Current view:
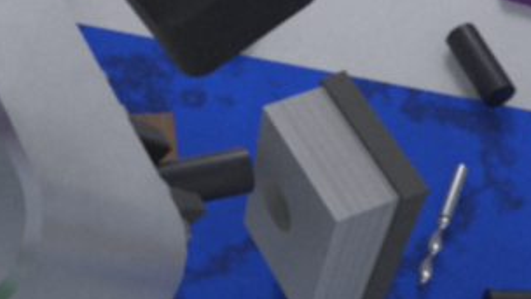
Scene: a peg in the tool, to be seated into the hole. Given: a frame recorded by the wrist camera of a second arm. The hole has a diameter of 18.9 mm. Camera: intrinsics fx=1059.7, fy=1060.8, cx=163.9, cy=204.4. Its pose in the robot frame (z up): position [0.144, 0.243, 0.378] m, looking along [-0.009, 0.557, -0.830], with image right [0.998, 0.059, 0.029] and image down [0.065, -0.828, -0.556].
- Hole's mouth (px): (276,205)
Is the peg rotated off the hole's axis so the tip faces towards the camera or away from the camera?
Towards
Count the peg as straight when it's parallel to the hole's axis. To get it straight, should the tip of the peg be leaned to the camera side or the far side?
Lean it 4° to the far side.
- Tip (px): (246,169)
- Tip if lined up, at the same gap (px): (259,211)
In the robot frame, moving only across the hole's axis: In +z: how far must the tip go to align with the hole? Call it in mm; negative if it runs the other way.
-9.0
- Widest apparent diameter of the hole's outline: 58 px
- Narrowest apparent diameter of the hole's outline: 20 px
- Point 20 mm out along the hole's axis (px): (221,225)
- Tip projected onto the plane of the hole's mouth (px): (263,163)
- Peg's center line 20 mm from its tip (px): (187,181)
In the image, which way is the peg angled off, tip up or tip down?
Tip down
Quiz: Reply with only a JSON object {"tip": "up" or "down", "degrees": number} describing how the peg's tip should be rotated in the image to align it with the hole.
{"tip": "up", "degrees": 8}
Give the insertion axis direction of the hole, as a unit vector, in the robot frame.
[0.88, 0.47, 0.00]
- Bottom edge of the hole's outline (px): (286,232)
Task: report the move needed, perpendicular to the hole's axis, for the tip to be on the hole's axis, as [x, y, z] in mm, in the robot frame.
[5.2, -10.0, -9.0]
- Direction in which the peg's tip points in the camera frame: [0.96, -0.20, 0.18]
